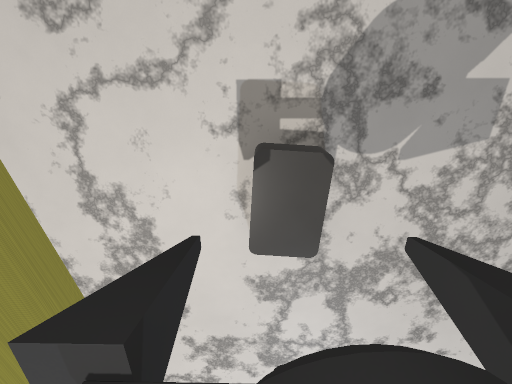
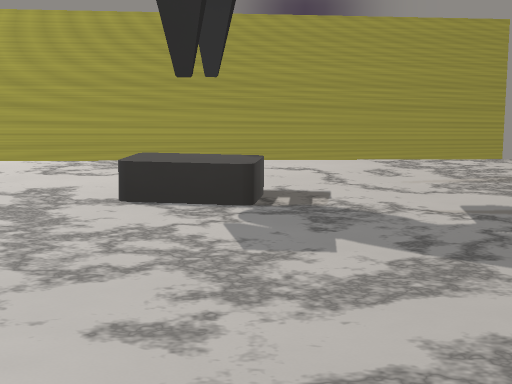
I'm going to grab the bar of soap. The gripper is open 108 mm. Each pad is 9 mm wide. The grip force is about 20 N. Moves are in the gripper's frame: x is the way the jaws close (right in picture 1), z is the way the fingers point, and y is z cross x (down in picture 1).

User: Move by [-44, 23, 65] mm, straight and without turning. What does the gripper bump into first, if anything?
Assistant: The bar of soap
